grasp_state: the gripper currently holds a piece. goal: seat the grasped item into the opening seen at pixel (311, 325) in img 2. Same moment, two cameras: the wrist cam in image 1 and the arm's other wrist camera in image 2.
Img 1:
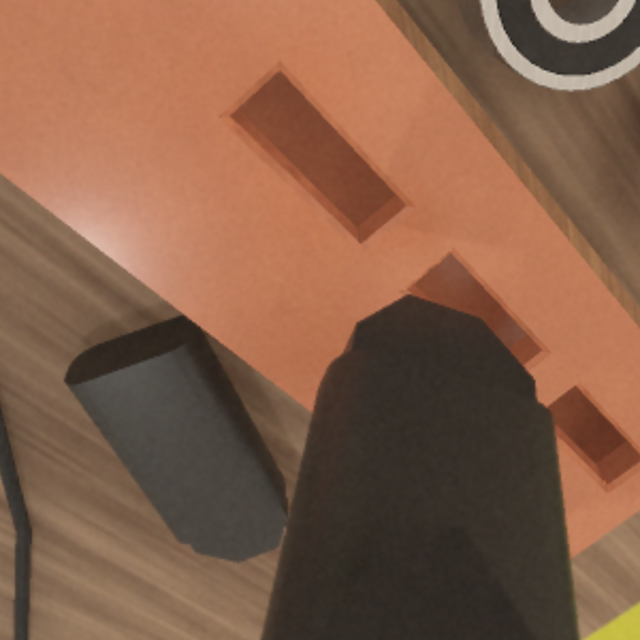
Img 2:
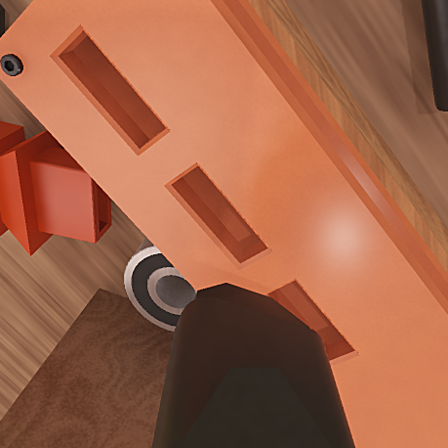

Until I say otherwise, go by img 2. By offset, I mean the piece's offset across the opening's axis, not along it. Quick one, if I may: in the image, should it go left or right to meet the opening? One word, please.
right

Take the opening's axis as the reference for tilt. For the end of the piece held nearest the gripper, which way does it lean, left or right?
right

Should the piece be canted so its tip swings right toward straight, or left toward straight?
Right

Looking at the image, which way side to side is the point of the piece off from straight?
Left

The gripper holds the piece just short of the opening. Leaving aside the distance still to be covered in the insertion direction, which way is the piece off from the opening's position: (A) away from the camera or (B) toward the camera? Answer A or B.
B

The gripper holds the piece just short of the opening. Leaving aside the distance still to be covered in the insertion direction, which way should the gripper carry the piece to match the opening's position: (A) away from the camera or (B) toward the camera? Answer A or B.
A

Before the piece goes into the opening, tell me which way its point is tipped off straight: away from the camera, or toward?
Away

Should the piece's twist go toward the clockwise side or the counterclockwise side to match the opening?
clockwise

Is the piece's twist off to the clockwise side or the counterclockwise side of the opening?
counterclockwise

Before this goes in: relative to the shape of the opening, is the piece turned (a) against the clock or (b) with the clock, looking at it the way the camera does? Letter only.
a
